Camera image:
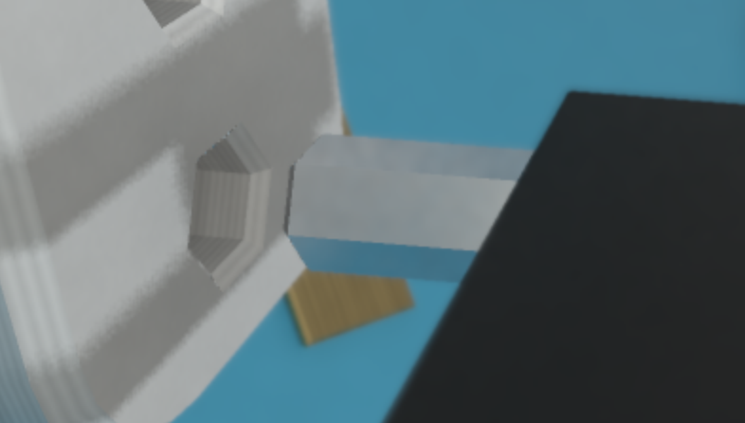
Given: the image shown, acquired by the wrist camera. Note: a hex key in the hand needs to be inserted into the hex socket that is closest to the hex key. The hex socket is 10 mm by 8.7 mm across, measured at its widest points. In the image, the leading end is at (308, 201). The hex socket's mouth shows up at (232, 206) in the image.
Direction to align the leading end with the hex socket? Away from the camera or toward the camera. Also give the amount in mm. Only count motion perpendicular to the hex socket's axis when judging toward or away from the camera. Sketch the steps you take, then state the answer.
Leading end at (308, 201), hex socket at (232, 206)
Gap along the axis ≈ 6.5 mm
Pushed straight in, it lands at (219, 193)
Its miss has a component of 13.8 px toward the camera
Scale that way ≈ 7.07 px/mm
Offset = 13.8 / 7.07 = 2.0 mm
Final answer: Away, 2.0 mm

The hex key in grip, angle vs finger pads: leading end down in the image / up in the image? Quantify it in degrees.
0°

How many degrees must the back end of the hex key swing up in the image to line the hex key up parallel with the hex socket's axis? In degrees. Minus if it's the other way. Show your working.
Leading end at (308, 201)
10 mm back along its center line: (447, 212)
If it were straight, that would be at (445, 213)
The difference has a component of 1.1 px up in the image
At about 14.25 px/mm, that's 1.1 / 14.25 = 0.1 mm
Its back end leans asin(0.1 / 10) = 1° that way, so its leading end points down in the image
Final answer: -1

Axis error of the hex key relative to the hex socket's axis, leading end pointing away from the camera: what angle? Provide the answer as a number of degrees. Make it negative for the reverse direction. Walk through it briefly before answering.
Leading end at (308, 201)
10 mm back along its center line: (447, 212)
If it were straight, that would be at (445, 213)
The difference has a component of 1.6 px away from the camera
At about 4.67 px/mm, that's 1.6 / 4.67 = 0.3 mm
Its back end leans asin(0.3 / 10) = 2° that way, so its leading end points toward the camera
Final answer: -2

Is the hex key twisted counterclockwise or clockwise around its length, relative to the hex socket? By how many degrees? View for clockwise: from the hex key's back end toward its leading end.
Clockwise, 1°

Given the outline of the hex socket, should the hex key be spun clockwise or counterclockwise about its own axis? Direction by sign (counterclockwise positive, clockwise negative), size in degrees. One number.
1
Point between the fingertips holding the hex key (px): (724, 214)
